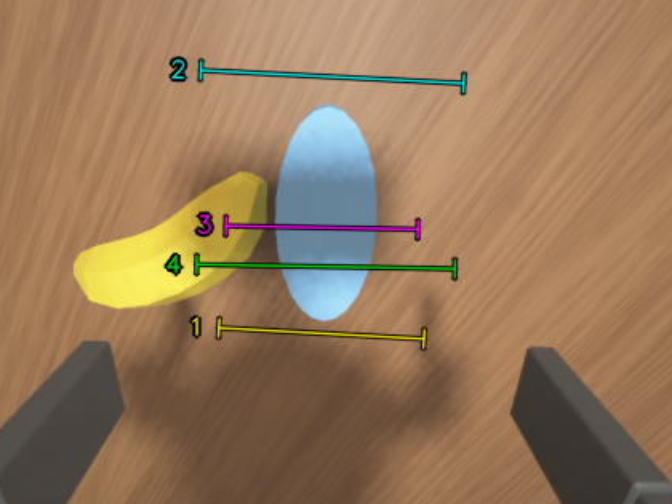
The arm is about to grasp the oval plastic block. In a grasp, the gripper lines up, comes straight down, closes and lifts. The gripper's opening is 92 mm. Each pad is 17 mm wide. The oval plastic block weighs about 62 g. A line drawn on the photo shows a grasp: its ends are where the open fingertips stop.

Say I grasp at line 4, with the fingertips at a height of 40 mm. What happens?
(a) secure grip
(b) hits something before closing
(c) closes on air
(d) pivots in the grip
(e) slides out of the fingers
c
